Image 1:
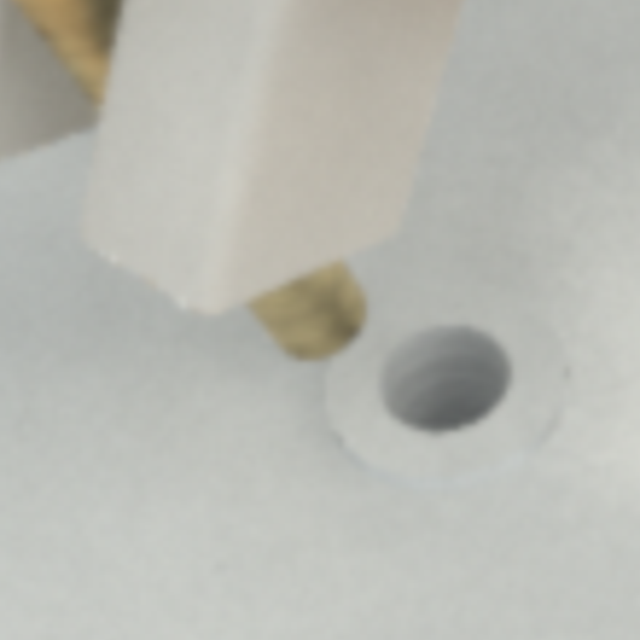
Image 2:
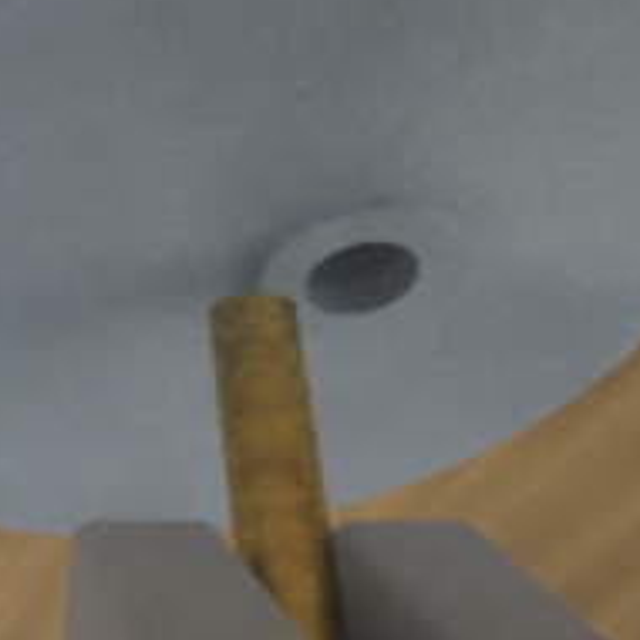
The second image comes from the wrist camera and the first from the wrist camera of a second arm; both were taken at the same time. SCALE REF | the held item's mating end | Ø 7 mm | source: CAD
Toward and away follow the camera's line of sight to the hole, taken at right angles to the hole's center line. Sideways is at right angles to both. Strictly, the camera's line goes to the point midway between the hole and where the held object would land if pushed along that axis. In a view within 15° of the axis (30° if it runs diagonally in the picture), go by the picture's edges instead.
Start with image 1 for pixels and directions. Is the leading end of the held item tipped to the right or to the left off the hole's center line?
Right
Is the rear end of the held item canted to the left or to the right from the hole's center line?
Left
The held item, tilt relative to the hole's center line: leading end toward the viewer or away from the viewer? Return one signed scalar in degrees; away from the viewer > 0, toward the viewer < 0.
+4
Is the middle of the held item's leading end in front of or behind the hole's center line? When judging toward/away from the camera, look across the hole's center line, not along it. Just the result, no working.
Behind
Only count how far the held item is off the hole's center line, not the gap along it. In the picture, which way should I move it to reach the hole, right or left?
right
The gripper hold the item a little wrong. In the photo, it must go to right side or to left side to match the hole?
Right side
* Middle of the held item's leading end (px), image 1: [319, 317]
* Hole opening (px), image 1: [444, 377]
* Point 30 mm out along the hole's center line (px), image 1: [377, 84]
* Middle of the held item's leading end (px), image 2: [251, 313]
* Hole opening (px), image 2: [361, 279]
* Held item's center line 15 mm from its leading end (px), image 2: [273, 478]
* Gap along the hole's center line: 2.6 mm
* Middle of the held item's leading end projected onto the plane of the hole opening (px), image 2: [244, 290]
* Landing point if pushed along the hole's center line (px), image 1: [326, 339]
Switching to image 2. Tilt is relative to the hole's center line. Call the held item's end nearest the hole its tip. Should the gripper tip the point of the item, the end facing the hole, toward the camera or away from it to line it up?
Away from it
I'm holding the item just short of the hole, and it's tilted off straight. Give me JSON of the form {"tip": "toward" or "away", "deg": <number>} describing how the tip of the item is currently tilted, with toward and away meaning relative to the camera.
{"tip": "toward", "deg": 8}
